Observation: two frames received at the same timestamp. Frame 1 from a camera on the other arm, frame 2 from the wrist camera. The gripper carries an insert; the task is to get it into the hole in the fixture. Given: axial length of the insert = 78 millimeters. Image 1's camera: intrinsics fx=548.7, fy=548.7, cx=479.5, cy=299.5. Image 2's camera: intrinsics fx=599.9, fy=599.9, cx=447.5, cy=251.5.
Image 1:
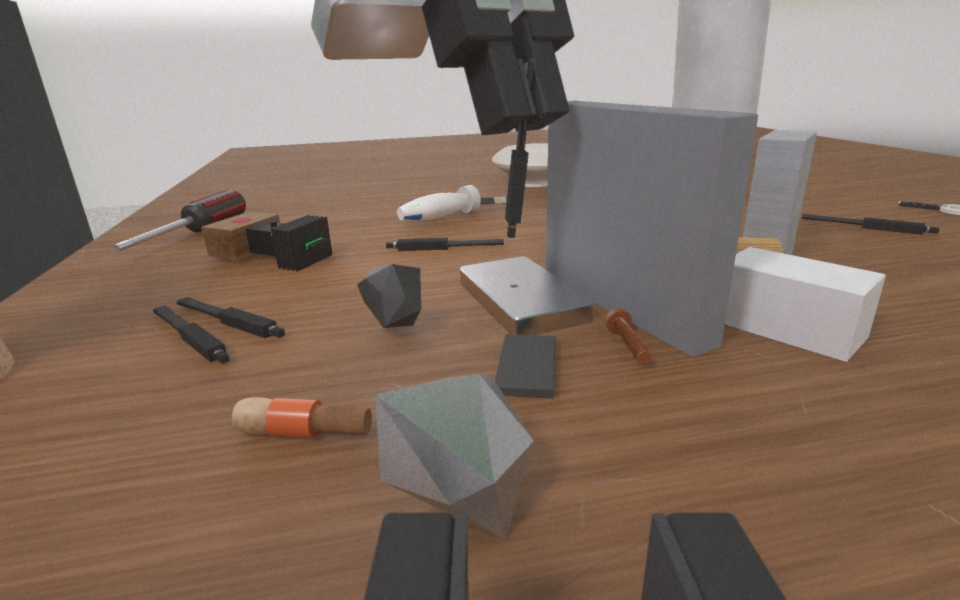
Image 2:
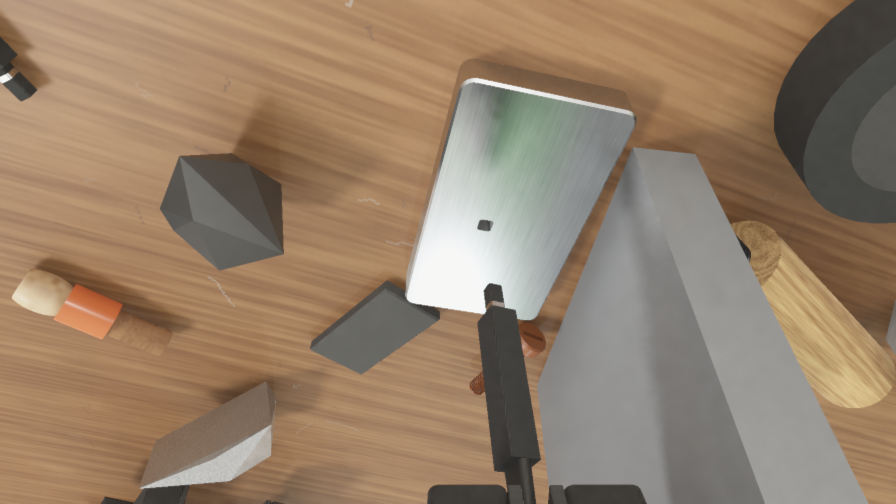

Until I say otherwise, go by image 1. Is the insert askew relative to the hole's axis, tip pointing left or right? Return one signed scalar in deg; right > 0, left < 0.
-6
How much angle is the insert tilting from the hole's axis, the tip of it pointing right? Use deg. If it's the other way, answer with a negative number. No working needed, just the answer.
-6
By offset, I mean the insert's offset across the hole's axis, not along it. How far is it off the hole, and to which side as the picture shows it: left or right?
1.3 mm to the left
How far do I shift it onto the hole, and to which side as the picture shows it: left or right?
1.3 mm to the right
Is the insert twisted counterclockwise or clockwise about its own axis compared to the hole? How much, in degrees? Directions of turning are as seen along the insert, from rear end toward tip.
clockwise, 10 deg
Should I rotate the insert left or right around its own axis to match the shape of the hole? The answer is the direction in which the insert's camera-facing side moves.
right
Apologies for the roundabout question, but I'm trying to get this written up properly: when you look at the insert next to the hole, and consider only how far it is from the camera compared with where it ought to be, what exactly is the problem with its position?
It's too far from the camera
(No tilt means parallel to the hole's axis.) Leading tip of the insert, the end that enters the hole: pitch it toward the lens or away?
Toward the lens
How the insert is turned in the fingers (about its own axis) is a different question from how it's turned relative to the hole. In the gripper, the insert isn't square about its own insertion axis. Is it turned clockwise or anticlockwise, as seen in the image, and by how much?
clockwise, 22°
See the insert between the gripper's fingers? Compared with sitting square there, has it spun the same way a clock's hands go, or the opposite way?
It has spun the same way as a clock's hands, by 22°.
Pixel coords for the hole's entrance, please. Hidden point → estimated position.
(514, 286)
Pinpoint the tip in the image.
(510, 236)
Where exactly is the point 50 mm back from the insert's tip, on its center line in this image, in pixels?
(522, 130)
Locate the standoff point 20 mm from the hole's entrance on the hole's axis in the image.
(513, 248)
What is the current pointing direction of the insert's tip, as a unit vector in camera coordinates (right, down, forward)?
[-0.08, 0.90, 0.43]
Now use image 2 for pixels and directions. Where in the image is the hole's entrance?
(485, 225)
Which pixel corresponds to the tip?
(492, 288)
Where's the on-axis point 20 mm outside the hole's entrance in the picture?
(488, 281)
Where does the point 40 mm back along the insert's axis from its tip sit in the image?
(516, 460)
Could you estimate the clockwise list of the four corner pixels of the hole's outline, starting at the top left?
(479, 218), (494, 221), (490, 232), (476, 229)
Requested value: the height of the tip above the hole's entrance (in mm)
24.9 mm
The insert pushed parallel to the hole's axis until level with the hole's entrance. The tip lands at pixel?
(488, 216)
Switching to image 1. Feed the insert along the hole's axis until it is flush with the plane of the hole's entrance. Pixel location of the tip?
(511, 284)
